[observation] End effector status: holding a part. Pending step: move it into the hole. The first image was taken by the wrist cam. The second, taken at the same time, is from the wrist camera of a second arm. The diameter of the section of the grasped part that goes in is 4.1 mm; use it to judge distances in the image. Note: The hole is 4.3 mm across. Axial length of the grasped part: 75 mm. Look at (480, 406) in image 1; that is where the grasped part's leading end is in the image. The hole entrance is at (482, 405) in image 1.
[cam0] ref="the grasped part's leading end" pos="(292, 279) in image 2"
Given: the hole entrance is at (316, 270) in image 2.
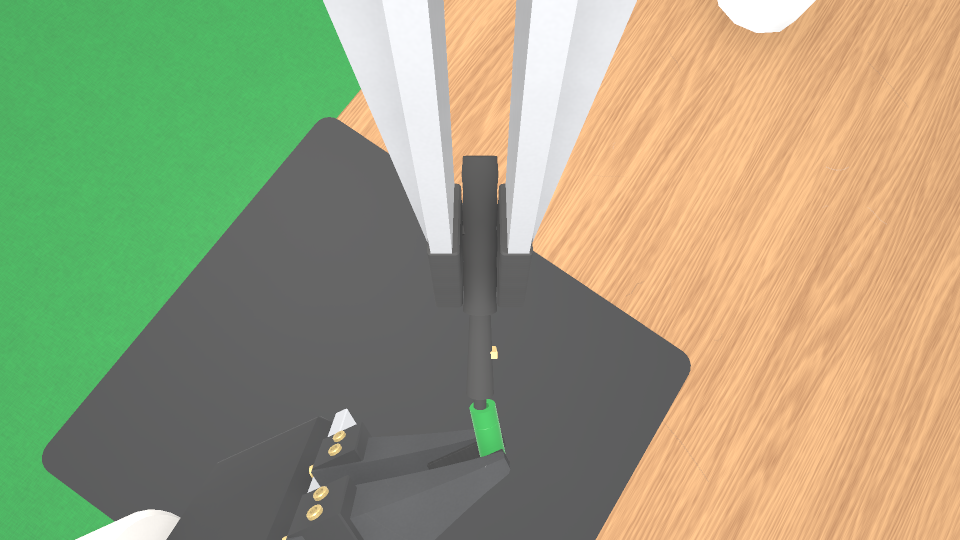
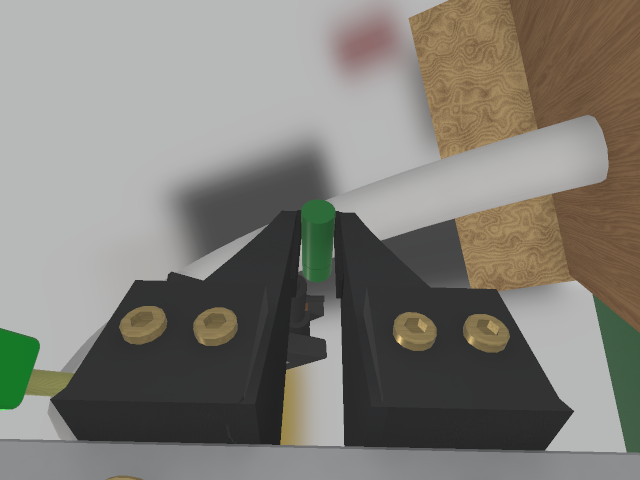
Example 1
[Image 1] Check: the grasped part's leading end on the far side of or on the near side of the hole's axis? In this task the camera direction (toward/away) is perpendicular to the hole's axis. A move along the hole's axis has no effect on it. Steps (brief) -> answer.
Image 1: tip at (480, 406), hole at (482, 405)
Image 2: tip at (292, 279), hole at (316, 270)
Let g be the gap along the axis, d the offset away from image 1's camera, and s the offset to the right in image 1
s ≈ -0.8 mm
In image 1 it looks -0.1 mm out along the axis: 0.86 g + 0.51 d = -0.1
In image 2 it looks -7.1 mm across the axis (right is positive): 1.0 d + 0.03 s = -7.1
Solving: g = 4.1 mm, d = -7.1 mm
Answer: near side

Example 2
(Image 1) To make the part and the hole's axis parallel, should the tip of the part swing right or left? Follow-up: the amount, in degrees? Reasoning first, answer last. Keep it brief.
Tip at (480, 406)
50 mm back along its center line: (480, 247)
If it were straight, that would be at (446, 251)
The difference has a component of 33.4 px right
At about 3.58 px/mm, that's 33.4 / 3.58 = 9.3 mm
Its rear end leans asin(9.3 / 50) = 11° that way, so its tip points left
Answer: right, 11 degrees

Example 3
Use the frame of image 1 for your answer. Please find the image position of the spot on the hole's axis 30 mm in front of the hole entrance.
(464, 320)

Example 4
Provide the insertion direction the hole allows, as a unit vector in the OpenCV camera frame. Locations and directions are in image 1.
[0.19, 0.94, 0.28]

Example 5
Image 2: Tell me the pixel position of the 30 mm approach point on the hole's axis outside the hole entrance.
(315, 321)

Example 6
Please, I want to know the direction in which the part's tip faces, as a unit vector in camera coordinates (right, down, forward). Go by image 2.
[0.02, -0.51, -0.86]

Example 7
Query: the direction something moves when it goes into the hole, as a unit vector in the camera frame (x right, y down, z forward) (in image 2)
[0.02, -0.66, -0.75]

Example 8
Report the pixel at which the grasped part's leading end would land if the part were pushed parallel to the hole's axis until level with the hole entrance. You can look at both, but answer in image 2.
(292, 271)

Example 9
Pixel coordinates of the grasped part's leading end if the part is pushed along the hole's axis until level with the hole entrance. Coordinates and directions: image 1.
(482, 418)

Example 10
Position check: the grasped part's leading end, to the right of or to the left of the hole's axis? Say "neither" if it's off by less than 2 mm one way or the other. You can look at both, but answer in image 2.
left

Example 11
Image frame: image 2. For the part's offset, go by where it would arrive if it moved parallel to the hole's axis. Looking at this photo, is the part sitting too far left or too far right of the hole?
It's sitting too far left.
